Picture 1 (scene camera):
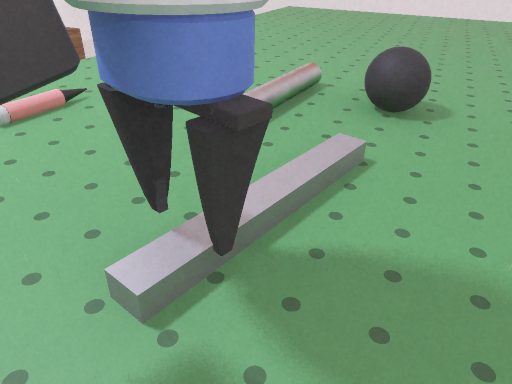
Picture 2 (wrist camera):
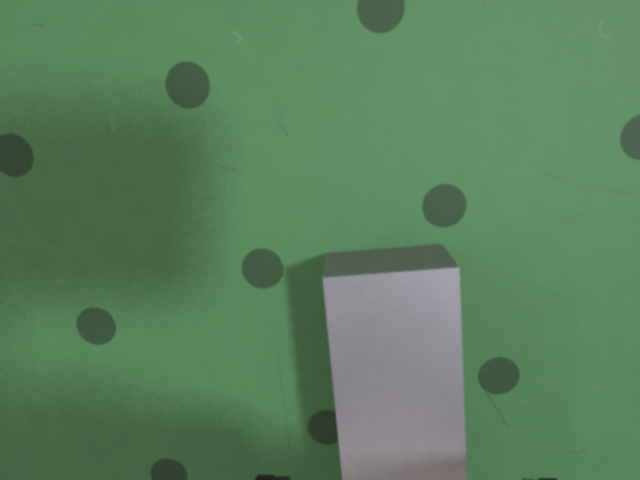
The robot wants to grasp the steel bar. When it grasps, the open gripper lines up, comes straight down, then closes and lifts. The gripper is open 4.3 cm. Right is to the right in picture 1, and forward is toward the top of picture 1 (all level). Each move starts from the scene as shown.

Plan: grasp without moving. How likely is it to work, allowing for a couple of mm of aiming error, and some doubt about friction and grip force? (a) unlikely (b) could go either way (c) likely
a

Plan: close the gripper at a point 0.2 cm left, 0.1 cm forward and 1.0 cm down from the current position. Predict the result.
It swings in the fingers, since they grip too far from its center of mass.

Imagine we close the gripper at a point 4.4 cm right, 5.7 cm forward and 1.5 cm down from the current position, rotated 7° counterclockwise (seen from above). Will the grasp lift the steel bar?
Yes

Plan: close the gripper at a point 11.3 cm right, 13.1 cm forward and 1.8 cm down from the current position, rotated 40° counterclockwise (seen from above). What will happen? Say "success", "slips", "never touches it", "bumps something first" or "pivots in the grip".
bumps something first

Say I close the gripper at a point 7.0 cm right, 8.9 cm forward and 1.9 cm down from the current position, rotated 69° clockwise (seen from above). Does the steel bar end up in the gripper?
No

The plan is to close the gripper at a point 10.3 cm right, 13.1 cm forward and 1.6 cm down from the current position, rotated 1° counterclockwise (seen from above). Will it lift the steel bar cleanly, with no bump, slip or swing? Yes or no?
No

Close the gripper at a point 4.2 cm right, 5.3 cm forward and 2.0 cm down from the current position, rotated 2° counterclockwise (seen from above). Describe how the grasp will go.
It's held firmly, and lifts cleanly.

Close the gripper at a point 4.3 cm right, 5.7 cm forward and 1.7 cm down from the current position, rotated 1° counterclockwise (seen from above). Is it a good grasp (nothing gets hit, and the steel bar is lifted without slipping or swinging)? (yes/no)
yes

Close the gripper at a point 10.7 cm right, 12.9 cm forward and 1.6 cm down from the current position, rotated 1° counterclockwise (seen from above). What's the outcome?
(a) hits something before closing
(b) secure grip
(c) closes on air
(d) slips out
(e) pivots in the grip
e
